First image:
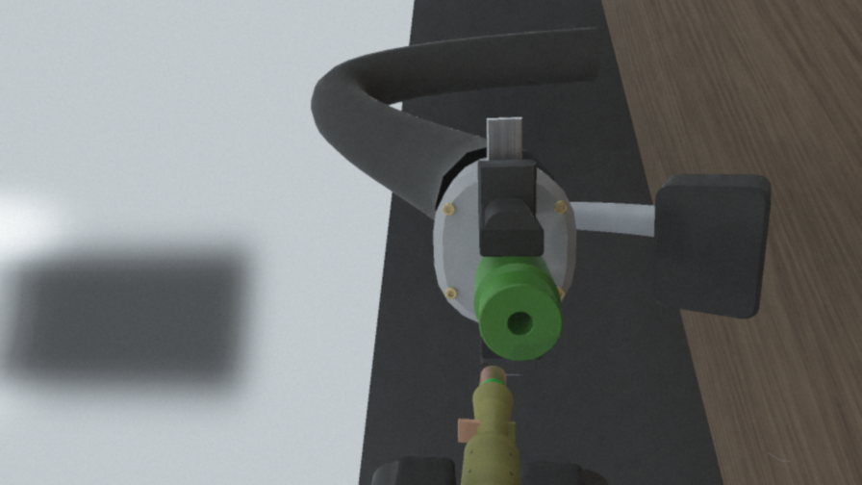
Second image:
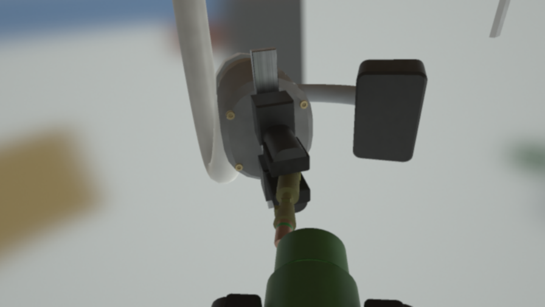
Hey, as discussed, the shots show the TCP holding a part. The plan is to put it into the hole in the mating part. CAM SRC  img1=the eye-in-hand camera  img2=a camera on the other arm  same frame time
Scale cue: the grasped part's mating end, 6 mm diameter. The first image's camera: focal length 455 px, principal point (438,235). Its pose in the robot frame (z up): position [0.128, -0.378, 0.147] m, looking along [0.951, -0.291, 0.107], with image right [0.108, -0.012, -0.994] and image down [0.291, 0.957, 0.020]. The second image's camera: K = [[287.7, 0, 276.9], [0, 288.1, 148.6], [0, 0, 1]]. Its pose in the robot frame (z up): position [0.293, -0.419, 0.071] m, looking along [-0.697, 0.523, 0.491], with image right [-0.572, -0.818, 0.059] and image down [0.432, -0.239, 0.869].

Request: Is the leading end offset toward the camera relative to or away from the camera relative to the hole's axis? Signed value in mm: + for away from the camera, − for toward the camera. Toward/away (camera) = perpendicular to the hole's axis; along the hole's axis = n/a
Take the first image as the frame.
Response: 8.6

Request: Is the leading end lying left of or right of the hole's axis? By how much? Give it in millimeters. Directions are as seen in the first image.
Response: Left, 7.6 mm

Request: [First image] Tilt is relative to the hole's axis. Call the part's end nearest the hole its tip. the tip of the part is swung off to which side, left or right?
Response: right

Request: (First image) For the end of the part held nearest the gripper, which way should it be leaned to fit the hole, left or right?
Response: right
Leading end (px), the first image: (493,375)
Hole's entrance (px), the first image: (520,323)
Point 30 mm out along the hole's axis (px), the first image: (533,392)
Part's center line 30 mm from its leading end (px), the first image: (491,469)
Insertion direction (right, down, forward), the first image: [0.10, -0.23, 0.97]
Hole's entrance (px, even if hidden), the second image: (310,251)
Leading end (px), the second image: (282,245)
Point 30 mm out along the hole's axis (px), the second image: (309,189)
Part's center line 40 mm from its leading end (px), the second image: (289,178)
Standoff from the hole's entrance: 8.4 mm
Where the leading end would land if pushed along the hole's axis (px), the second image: (280,266)
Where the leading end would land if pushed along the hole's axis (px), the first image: (492,358)

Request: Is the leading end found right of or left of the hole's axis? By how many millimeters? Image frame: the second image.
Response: Left, 8.8 mm

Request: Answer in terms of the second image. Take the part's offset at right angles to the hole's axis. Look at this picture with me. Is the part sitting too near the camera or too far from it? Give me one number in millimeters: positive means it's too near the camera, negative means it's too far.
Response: -7.4 mm

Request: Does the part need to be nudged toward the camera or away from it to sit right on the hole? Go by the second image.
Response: Toward it
